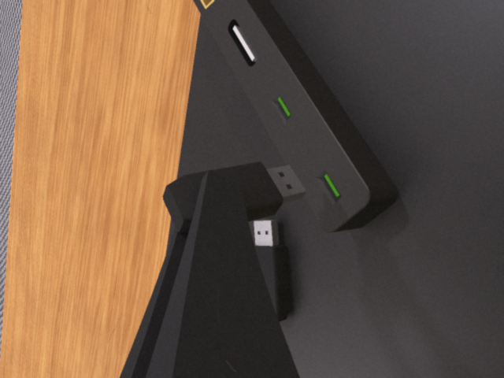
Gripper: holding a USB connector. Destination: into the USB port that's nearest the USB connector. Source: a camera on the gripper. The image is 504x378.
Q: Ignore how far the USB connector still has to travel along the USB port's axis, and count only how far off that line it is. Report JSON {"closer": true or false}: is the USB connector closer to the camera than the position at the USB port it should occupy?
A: {"closer": false}

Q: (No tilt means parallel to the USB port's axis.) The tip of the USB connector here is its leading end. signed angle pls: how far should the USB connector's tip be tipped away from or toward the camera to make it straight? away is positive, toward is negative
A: +9°

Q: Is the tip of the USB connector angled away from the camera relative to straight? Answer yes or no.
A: no

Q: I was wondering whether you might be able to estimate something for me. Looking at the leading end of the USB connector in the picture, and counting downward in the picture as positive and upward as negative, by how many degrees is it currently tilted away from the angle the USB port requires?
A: -8°

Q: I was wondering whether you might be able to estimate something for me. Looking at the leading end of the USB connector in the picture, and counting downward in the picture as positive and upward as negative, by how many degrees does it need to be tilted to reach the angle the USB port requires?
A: +8°

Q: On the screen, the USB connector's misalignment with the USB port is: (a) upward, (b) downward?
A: (a) upward

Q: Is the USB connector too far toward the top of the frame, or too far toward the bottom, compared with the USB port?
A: Too far toward the top

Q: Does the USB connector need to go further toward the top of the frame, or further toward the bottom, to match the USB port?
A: Further toward the bottom
